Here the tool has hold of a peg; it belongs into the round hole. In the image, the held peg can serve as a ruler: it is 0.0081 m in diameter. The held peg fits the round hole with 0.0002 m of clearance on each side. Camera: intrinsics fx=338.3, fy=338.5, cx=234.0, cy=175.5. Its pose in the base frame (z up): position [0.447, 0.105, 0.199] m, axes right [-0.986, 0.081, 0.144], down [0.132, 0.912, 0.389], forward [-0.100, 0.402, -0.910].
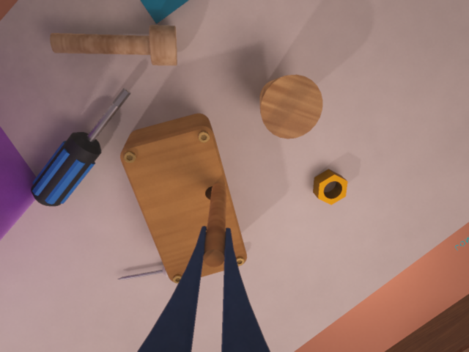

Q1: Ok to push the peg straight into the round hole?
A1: Not yet. Swing the peg's back end 7.7° to the right, pivoting on its tip. Move the peg 4 mm to the left and 2 mm further from the camera. Then slide it straight in.

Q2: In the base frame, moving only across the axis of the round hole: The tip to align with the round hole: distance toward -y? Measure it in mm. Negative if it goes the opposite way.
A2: -2

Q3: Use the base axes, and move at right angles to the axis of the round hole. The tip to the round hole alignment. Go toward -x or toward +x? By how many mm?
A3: +x, 4 mm

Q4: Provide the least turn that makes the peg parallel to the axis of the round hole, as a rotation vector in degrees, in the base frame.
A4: [-1, -8, 0]

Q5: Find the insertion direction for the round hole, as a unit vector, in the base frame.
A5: [0.00, 0.00, -1.00]

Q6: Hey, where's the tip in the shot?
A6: (219, 189)

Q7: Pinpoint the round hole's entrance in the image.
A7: (212, 193)

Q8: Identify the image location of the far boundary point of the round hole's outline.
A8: (214, 199)

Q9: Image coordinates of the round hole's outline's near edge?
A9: (211, 186)

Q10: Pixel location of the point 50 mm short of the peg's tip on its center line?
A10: (215, 241)

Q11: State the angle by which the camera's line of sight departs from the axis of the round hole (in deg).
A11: 26.3°

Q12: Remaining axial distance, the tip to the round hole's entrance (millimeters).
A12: 1 mm

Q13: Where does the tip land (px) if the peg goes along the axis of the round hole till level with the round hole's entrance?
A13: (219, 189)

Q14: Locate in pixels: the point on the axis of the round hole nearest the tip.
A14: (212, 193)

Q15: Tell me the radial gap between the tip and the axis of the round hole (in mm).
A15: 4 mm
